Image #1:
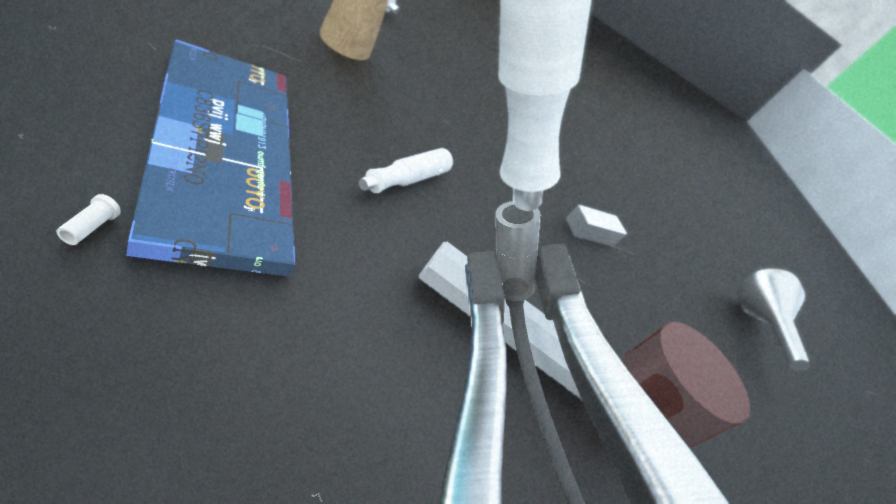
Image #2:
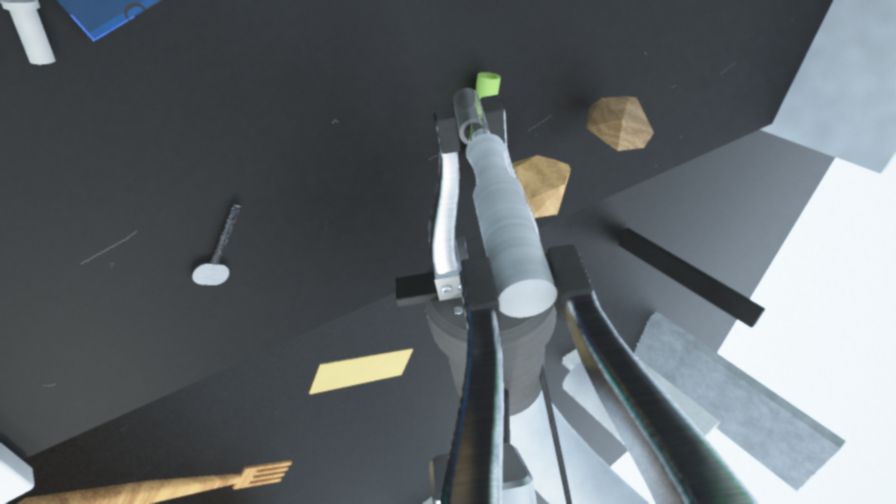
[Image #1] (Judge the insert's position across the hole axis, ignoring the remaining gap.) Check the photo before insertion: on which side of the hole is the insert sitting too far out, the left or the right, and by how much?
The right, 1.9 mm

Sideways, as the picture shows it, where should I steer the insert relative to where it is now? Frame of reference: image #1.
Further left

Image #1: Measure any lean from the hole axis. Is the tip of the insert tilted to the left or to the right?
The tip is tilted to the left.

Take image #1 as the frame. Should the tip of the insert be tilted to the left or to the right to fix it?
The tip should be tilted to the right.

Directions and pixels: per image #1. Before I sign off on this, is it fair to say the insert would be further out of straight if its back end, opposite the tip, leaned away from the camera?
No

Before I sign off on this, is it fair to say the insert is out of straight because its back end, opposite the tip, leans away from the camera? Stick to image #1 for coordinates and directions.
No
